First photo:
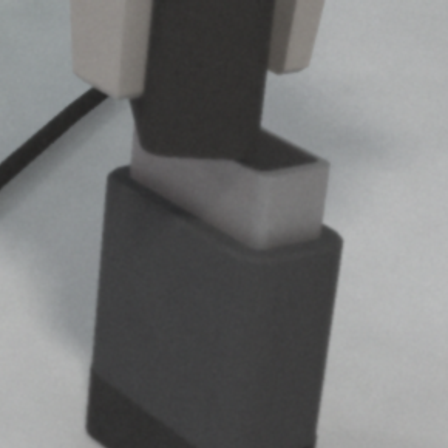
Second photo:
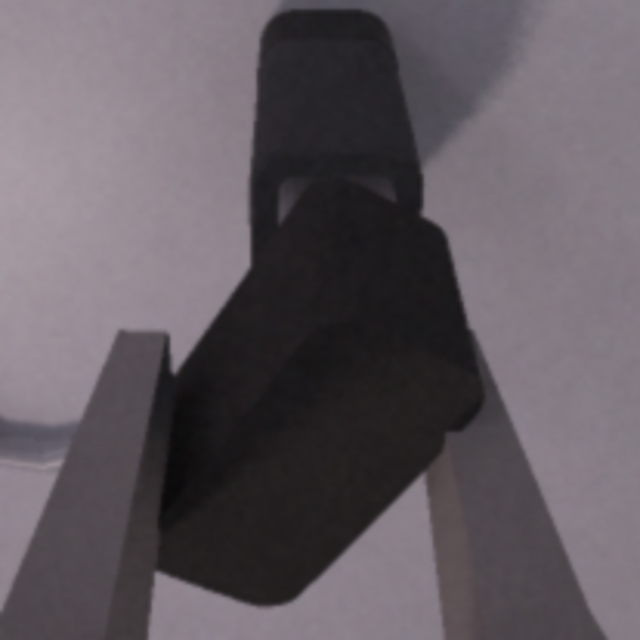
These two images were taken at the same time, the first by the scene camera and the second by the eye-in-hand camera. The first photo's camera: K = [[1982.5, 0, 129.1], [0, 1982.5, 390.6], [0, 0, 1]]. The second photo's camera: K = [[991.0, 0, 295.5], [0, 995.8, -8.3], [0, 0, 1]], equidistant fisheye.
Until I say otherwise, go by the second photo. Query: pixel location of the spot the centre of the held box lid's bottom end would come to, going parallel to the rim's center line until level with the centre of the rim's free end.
(299, 316)

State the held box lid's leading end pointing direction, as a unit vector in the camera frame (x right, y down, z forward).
[0.00, -0.32, 0.95]

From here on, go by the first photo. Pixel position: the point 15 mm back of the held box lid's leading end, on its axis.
(198, 9)

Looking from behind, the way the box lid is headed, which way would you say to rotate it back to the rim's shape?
Counterclockwise.

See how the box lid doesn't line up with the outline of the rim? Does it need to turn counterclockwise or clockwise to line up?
counterclockwise

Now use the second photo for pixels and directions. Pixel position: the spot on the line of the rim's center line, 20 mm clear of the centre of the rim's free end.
(345, 495)

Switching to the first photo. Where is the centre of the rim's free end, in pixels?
(230, 134)

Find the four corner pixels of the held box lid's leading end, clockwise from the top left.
(121, 72), (228, 78), (261, 162), (142, 157)

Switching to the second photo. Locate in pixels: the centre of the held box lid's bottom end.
(299, 326)

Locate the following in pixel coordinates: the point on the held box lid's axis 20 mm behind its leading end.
(300, 471)

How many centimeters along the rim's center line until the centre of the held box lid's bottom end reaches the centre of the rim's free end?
0.17 cm

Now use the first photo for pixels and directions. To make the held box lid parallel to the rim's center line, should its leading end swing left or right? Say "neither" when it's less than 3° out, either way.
neither

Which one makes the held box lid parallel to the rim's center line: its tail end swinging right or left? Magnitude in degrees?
0.0°

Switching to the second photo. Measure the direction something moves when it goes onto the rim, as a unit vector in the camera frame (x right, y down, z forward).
[0.00, -0.32, 0.95]

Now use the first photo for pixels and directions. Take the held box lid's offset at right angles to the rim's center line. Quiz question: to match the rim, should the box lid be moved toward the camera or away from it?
Toward it

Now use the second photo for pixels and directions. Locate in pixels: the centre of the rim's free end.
(337, 353)

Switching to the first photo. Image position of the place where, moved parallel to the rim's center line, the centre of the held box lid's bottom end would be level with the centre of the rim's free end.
(186, 126)

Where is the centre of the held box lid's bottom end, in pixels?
(187, 115)

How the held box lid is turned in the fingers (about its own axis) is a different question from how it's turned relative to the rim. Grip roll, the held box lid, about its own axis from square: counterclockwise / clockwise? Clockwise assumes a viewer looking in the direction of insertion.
clockwise
